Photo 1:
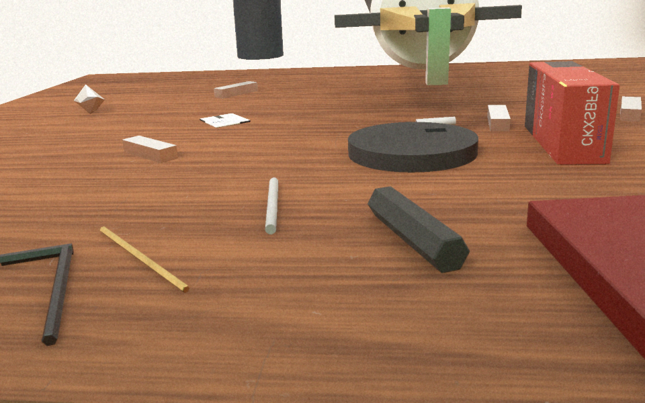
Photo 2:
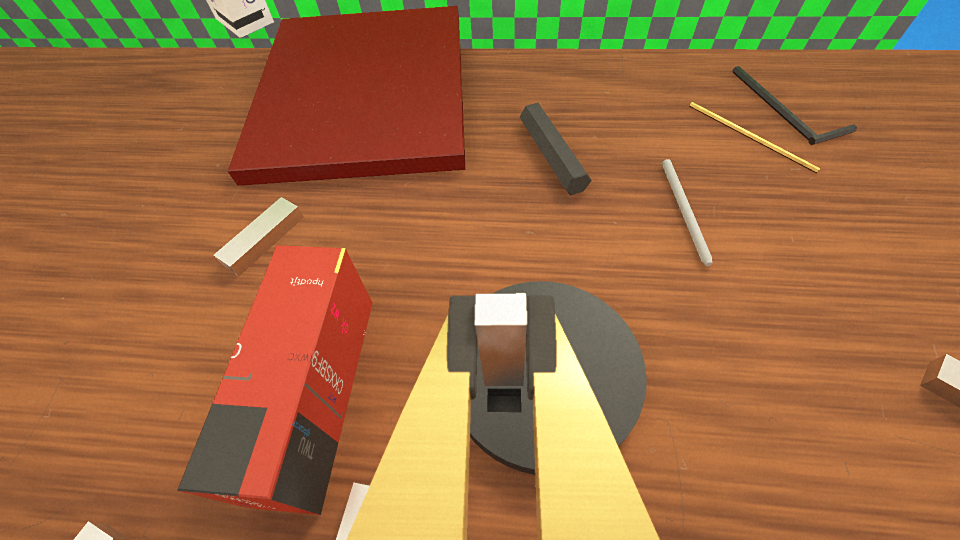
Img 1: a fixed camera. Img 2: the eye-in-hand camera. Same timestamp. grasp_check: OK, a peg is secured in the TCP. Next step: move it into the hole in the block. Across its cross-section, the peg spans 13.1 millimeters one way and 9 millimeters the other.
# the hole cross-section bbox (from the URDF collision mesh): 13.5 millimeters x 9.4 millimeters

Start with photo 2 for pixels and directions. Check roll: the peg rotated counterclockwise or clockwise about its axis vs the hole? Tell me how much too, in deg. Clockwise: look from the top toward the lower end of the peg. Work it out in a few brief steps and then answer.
Across its lower end, its midline runs from (484, 373) to (523, 373)
Matched to the hole, that would run from (484, 373) to (523, 373)
So it's rolled about 0°
Answer: 0 degrees
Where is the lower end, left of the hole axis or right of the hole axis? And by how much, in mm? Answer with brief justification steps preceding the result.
Lower end at (503, 373), hole at (504, 400)
Gap along the axis ≈ 30.3 mm
Pushed straight in, it lands at (504, 400)
Its miss has a component of 0.1 px right
Scale that way ≈ 2.53 px/mm
Offset = 0.1 / 2.53 = 0.0 mm
Answer: 0.0 mm
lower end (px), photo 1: (436, 83)
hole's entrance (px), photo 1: (435, 130)
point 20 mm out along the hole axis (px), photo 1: (436, 99)
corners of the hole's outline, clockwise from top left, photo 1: (424, 128), (445, 128), (447, 131), (426, 132)
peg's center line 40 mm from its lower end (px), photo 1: (438, 18)
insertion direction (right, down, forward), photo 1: [0.05, 0.93, 0.35]
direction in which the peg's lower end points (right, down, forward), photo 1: [0.03, 0.93, 0.35]
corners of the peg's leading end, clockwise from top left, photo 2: (484, 360), (522, 360), (523, 386), (484, 385)
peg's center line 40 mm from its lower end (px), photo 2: (501, 319)
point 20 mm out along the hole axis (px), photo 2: (503, 382)
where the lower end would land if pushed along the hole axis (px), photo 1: (435, 130)
